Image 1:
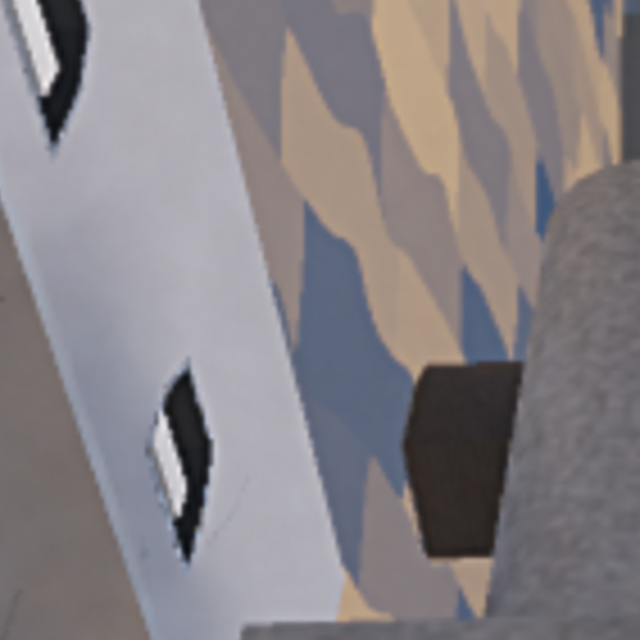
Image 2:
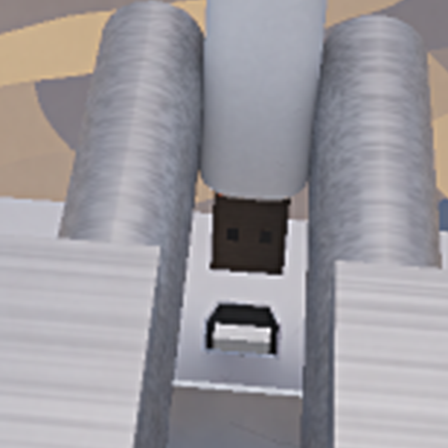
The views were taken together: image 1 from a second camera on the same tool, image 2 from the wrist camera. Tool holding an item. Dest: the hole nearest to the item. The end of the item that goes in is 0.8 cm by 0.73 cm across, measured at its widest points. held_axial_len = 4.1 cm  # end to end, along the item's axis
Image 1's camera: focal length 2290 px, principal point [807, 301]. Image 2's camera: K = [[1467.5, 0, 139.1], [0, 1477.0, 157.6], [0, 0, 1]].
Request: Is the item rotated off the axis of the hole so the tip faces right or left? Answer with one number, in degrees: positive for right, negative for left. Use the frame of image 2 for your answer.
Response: 0.0

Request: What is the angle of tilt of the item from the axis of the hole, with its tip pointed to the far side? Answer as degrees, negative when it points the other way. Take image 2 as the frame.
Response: 0.1

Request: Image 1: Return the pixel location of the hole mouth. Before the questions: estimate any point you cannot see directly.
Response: [183, 458]

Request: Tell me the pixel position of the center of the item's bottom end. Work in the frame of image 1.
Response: [420, 452]

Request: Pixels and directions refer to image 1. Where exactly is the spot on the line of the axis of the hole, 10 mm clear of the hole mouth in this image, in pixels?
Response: [377, 452]

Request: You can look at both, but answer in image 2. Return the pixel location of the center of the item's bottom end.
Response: [248, 251]

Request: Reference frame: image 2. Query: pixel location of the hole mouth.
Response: [242, 328]

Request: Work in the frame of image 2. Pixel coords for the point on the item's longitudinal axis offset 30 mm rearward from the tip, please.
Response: [264, 25]

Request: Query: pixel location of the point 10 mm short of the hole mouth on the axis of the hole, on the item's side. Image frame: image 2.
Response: [247, 265]

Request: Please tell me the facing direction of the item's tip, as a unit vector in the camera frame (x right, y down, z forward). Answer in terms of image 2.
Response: [-0.01, 0.77, 0.64]

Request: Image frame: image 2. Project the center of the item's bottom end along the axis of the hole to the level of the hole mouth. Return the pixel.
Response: [242, 329]

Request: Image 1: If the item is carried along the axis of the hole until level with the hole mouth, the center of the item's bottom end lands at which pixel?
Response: [183, 460]
